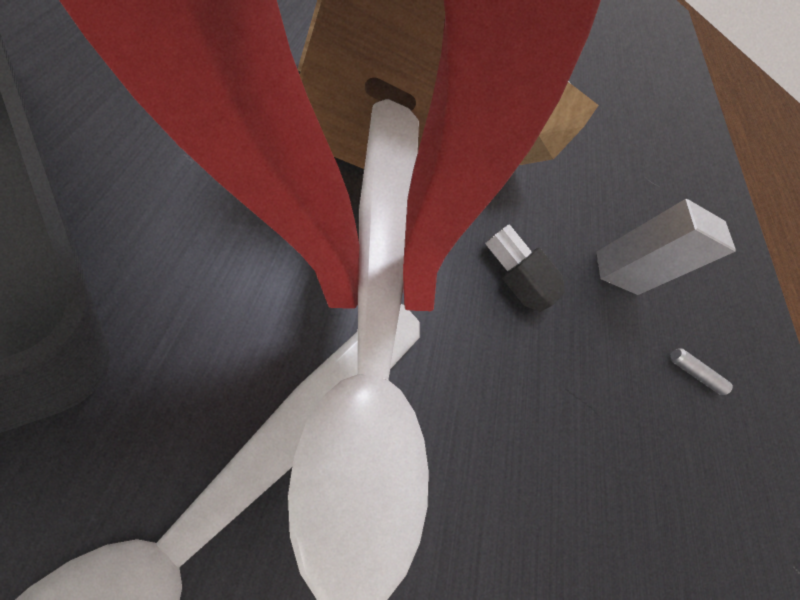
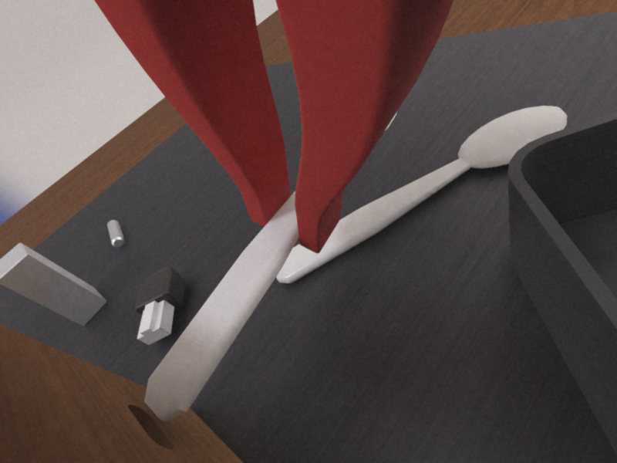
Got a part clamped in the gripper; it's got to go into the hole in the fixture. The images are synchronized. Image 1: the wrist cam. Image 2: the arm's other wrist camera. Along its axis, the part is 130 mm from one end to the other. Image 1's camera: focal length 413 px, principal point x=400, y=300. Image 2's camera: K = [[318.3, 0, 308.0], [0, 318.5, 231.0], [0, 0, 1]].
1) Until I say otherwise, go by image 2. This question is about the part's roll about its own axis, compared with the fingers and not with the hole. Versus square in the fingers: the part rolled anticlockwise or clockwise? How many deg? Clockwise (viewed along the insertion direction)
Clockwise, 26°
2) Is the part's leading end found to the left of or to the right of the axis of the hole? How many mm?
Left, 0.9 mm
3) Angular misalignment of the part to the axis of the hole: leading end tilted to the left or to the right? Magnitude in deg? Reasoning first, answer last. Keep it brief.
Leading end at x=155, y=410
50 mm back along its center line: x=271, y=245
If it were straight, that would be at x=274, y=247
The difference has a component of 3.0 px to the left
At about 3.34 px/mm, that's 3.0 / 3.34 = 0.9 mm
Its tail end leans asin(0.9 / 50) = 1° that way, so its leading end points to the right
=> Right, 1°
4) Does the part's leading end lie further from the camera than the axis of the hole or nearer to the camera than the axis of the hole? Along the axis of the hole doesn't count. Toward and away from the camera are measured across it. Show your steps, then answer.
Image 2: leading end at x=155, y=410, hole at x=149, y=425
Image 1: leading end at x=396, y=107, hole at x=390, y=95
Let g be the gap along the axis, d the offset away from image 2's camera, and s the offset to the right in image 2
s ≈ -0.9 mm
In image 2 it looks 2.9 mm out along the axis: 0.97 g + 0.24 d = 2.9
In image 1 it looks 3.1 mm out along the axis: 0.59 g + 0.7 d + 0.4 s = 3.1
Solving: g = 2.2 mm, d = 3.1 mm
=> Further
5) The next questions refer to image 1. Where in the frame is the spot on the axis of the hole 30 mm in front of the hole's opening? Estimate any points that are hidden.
x=382, y=164
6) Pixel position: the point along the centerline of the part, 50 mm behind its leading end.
x=385, y=233
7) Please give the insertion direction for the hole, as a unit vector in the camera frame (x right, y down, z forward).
[0.07, -0.88, 0.47]
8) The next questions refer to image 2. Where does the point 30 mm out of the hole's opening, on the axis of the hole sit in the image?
x=231, y=311
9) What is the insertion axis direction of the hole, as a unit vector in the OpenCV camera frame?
[-0.52, 0.75, -0.41]
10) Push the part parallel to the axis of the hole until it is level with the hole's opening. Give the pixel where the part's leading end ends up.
x=149, y=419
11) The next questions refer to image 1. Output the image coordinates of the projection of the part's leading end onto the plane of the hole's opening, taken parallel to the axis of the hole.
x=397, y=103
